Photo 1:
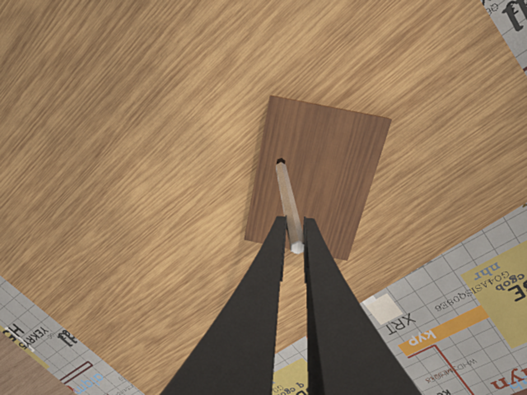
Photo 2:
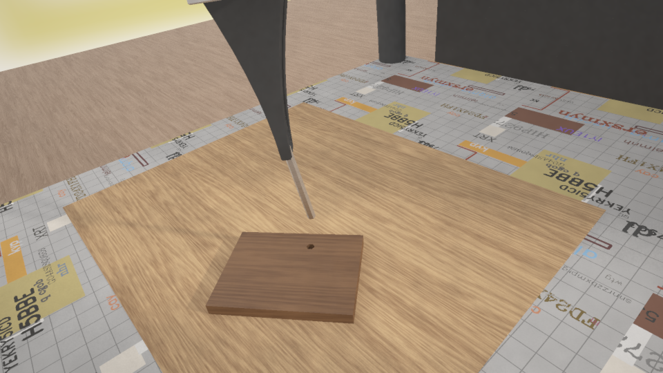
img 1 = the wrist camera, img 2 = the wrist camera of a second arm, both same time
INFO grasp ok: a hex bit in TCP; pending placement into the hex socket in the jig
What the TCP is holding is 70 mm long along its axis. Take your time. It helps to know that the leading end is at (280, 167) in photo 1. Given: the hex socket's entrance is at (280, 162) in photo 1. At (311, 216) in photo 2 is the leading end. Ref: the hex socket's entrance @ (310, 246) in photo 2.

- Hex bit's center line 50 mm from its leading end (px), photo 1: (291, 217)
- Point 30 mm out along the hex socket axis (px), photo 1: (278, 176)
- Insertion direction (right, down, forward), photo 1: [0.09, -0.34, 0.94]
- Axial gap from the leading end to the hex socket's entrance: 27.3 mm
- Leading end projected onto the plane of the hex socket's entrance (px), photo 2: (316, 246)
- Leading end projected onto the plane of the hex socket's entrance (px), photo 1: (282, 155)

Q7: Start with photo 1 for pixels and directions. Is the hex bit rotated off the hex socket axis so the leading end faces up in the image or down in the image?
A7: Up

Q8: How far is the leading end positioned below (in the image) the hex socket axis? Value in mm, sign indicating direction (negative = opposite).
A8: -4.4

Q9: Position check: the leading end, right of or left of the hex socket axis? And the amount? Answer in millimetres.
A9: Right, 0.9 mm

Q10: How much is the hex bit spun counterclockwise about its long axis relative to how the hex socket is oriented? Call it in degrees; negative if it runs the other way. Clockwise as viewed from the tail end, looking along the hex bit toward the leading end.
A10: 8

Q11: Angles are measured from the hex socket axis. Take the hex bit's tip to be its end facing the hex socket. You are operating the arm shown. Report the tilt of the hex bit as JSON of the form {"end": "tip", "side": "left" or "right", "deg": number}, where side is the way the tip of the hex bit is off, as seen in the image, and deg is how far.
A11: {"end": "tip", "side": "left", "deg": 7}

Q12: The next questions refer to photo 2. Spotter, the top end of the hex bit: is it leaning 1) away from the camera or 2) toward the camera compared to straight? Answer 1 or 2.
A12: 2

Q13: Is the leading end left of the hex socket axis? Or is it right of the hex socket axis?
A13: Right

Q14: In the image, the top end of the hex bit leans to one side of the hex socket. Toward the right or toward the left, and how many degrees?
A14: Toward the left, 8°
